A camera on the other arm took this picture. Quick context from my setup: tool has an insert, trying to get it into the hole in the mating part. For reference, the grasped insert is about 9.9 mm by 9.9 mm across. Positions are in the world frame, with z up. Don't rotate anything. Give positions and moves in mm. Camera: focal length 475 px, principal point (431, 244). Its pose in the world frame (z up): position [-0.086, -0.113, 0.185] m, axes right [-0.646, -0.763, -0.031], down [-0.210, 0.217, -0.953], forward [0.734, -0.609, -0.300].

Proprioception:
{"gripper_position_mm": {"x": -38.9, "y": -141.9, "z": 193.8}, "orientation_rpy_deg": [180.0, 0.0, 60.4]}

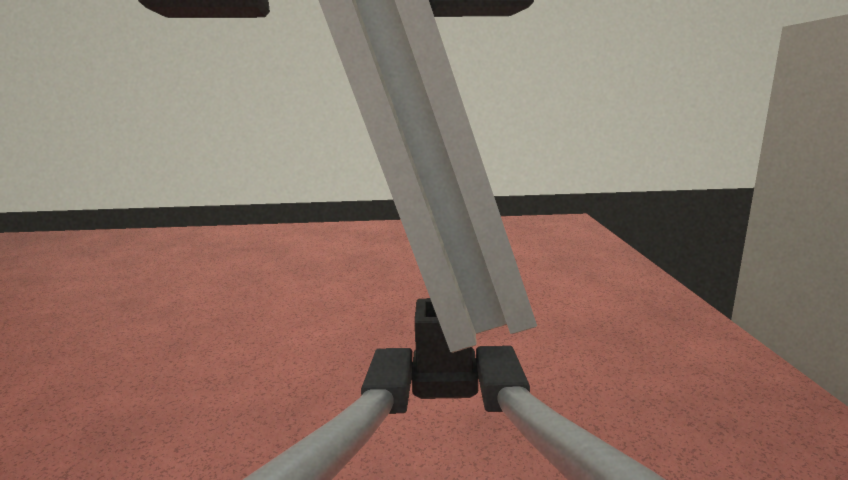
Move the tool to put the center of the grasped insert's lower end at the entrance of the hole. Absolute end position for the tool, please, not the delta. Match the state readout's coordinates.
{"x": 17.3, "y": -183.1, "z": 163.3}
